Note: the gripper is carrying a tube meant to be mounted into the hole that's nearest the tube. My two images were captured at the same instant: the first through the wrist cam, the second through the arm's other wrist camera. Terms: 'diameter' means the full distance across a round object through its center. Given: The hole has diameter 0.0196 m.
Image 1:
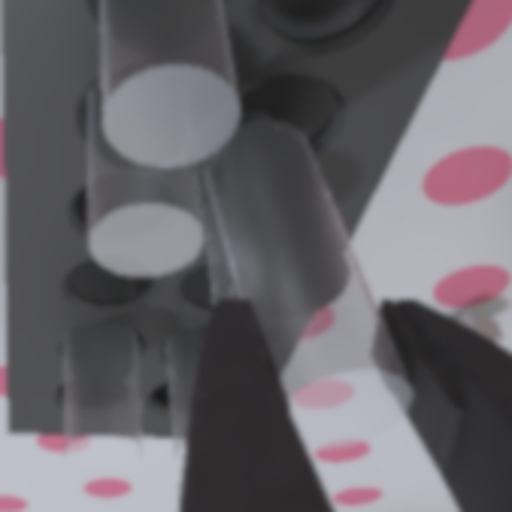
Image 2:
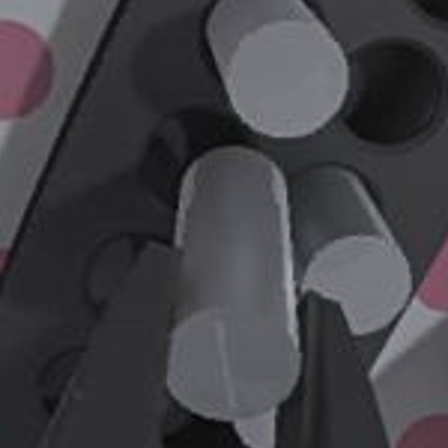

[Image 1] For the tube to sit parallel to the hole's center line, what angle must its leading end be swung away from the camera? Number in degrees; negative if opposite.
-5

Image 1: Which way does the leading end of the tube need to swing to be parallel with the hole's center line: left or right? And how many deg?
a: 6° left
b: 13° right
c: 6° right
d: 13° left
c

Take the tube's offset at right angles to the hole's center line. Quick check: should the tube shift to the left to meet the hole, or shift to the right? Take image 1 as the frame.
It should shift to the right.

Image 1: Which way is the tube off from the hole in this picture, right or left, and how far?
Left, 5.5 mm
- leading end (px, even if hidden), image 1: (255, 159)
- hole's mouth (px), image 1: (281, 122)
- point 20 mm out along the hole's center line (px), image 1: (298, 206)
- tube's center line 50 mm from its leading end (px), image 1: (338, 397)
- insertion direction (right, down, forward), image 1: [0.00, -0.81, 0.59]
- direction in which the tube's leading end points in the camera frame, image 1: [-0.08, -0.73, 0.68]
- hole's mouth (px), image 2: (198, 165)
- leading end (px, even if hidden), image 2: (233, 192)
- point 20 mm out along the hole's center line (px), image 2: (207, 207)
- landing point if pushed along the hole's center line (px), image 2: (228, 174)
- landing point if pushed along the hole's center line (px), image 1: (249, 123)
